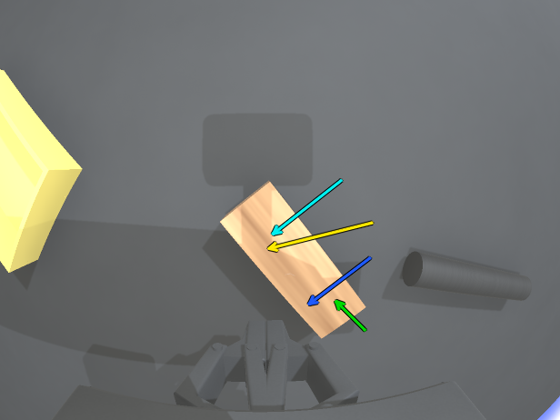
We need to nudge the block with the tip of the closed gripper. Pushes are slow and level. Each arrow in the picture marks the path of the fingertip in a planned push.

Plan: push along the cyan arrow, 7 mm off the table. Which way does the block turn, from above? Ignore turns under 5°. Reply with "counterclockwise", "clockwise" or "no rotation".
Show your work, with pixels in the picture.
The push goes from (341, 180) to (273, 233).
In the picture, it goes mostly left.
The center of mass is at (296, 262).
The push's line passes above the center of mass.
Pushing left, above the center of mass, turns it counterclockwise.
Answer: counterclockwise
